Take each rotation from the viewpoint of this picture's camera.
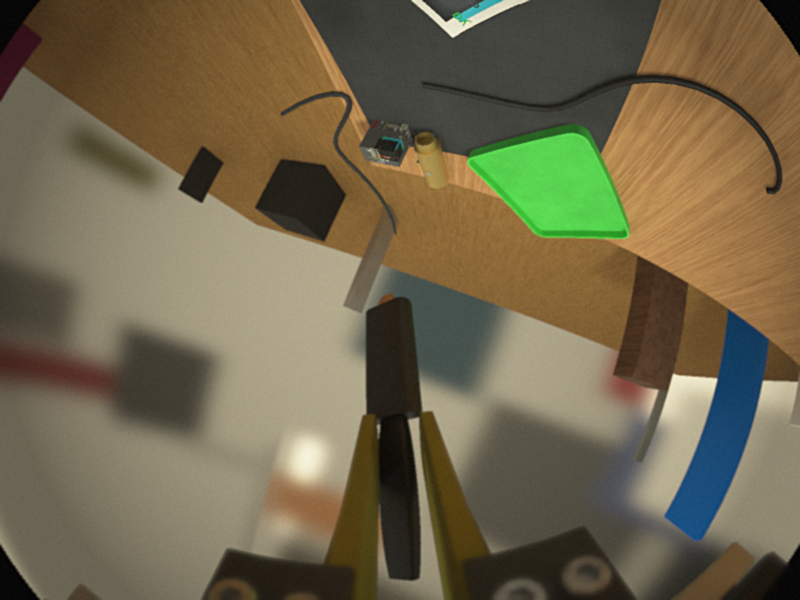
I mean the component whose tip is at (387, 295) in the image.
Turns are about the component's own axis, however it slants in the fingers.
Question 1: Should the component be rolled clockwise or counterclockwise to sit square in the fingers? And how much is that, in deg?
Clockwise, 31 degrees
